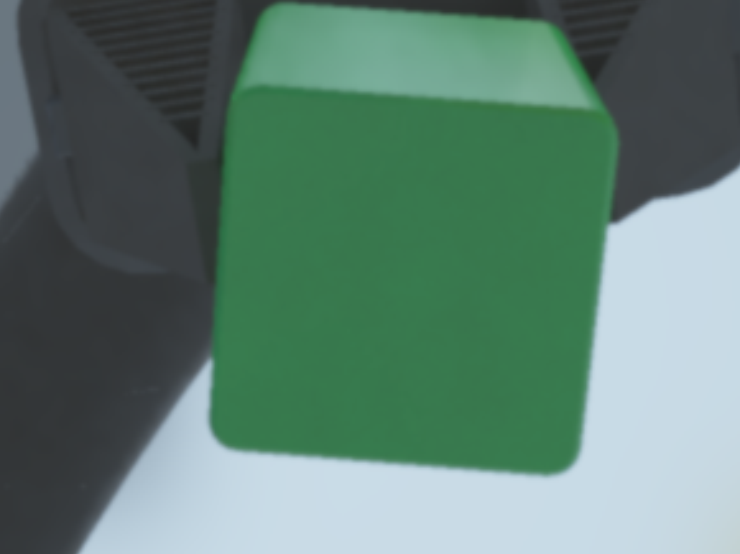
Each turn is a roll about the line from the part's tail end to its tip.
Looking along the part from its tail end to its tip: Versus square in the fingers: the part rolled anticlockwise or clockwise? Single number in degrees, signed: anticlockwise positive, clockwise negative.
+13.1

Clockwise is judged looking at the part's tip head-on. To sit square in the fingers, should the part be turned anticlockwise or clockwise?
anticlockwise

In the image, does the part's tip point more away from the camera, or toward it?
toward

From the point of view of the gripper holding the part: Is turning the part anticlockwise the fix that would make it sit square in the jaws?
no
